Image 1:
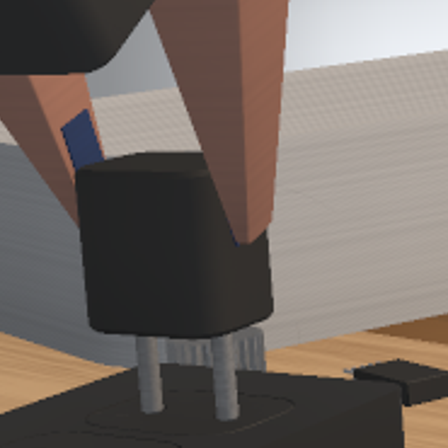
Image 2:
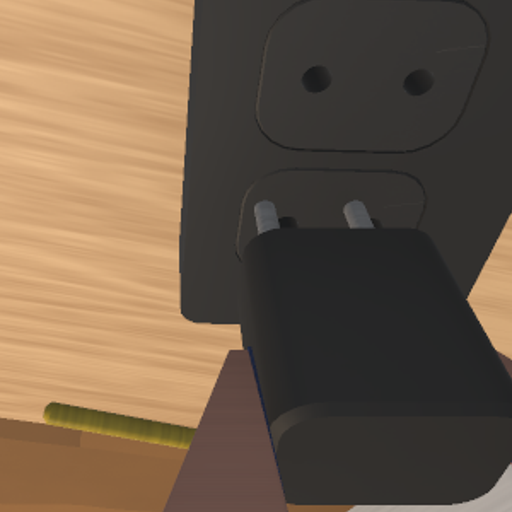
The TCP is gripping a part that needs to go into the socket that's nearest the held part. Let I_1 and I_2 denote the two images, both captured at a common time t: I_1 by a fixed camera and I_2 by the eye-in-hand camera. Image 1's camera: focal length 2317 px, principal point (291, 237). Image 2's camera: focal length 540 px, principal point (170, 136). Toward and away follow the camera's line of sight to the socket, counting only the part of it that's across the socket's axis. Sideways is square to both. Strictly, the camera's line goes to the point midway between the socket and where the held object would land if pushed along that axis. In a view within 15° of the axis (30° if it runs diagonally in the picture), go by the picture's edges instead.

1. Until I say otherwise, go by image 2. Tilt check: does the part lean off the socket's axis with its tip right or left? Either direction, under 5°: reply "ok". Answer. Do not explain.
ok
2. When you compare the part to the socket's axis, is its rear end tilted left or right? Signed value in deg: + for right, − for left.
0
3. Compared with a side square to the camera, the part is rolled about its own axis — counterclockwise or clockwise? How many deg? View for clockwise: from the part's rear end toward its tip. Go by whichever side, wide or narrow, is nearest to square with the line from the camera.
clockwise, 21°
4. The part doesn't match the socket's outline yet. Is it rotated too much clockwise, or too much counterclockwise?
It's rotated too much counterclockwise.
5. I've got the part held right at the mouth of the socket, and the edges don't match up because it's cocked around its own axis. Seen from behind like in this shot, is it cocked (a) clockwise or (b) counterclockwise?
b
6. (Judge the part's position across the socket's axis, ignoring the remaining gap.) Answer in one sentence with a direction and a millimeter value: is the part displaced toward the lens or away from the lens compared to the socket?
It is displaced 8.8 mm toward the lens.
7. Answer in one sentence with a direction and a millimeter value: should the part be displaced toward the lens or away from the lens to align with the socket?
It should be displaced 8.8 mm away from the lens.
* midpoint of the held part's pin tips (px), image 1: (190, 415)
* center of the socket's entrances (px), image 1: (189, 411)
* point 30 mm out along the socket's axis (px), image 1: (176, 268)
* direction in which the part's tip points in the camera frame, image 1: [0.08, 0.98, 0.17]
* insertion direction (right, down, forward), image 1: [0.08, 0.98, 0.17]
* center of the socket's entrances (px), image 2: (328, 226)
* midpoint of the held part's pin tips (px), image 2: (308, 207)
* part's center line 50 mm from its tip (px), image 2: (386, 450)
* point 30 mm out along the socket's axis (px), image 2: (370, 345)
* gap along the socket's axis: 1.4 mm
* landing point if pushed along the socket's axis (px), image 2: (307, 202)
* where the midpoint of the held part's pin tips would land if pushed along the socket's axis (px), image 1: (190, 422)
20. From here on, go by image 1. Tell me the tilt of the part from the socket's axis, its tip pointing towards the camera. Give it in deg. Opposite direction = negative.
0
